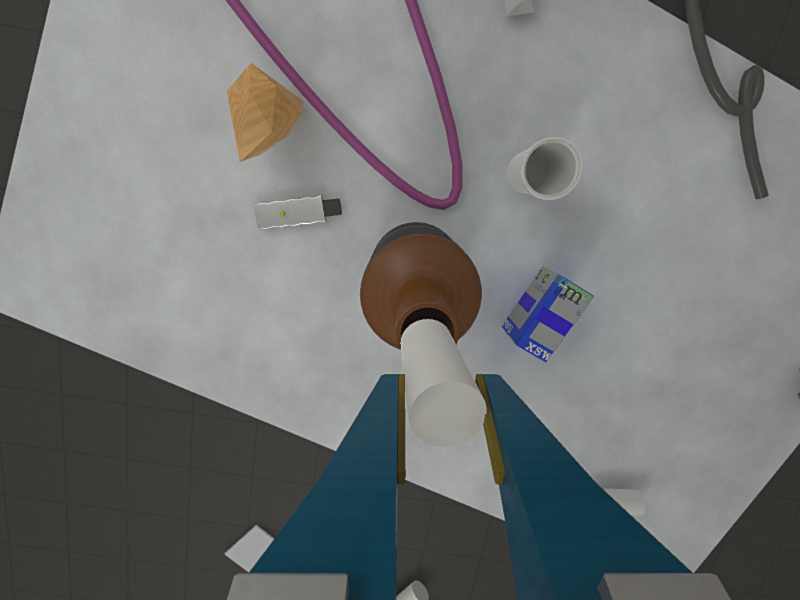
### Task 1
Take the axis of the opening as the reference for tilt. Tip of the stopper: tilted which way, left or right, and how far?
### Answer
4° to the left
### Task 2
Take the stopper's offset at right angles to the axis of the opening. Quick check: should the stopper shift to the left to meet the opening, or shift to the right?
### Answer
It should shift to the right.
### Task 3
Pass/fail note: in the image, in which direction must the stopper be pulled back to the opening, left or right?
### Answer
Right
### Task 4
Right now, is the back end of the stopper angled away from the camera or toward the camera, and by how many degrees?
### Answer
Away from the camera, 8 degrees
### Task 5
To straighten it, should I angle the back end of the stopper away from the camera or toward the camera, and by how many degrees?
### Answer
Toward the camera, 8 degrees
